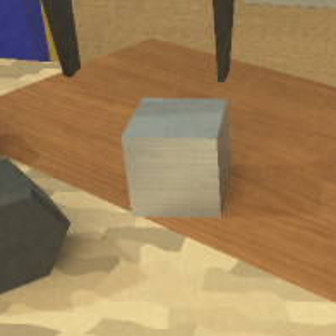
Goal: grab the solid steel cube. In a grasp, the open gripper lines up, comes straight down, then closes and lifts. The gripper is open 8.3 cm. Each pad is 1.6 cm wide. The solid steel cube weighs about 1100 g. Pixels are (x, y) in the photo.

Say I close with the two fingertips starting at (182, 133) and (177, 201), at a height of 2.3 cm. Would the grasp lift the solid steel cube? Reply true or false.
true
